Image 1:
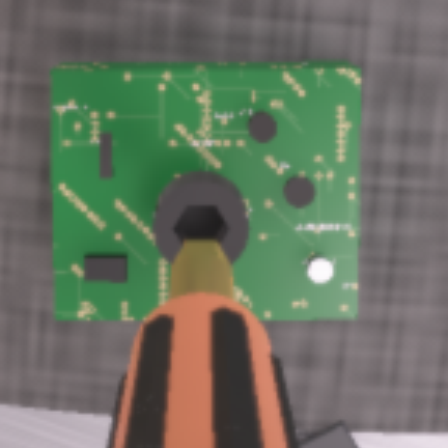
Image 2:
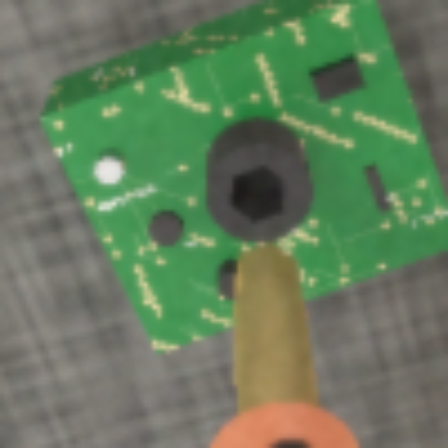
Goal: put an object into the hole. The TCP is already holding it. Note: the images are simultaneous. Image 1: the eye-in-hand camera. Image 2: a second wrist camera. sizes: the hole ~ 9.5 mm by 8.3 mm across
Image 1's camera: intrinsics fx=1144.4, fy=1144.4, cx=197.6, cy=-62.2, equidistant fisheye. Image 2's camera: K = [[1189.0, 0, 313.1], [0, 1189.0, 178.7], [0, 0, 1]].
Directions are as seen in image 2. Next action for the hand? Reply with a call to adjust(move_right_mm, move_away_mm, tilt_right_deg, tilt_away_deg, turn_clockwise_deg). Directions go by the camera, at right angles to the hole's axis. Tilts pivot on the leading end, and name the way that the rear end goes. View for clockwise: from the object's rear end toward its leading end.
adjust(0.0, 0.0, 0, 0, 0)
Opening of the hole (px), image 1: (201, 229)
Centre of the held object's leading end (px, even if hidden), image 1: (201, 265)
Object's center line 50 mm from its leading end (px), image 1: (201, 382)
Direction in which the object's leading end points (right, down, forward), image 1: [0.00, 0.03, 1.00]
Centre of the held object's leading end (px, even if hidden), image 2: (266, 270)
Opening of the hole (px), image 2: (259, 194)
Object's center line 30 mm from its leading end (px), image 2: (277, 398)
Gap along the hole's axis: 24.5 mm
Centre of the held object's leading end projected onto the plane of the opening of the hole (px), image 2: (259, 194)
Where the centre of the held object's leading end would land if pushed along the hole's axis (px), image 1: (201, 229)

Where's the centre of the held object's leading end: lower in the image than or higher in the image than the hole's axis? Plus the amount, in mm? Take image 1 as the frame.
0.0 mm
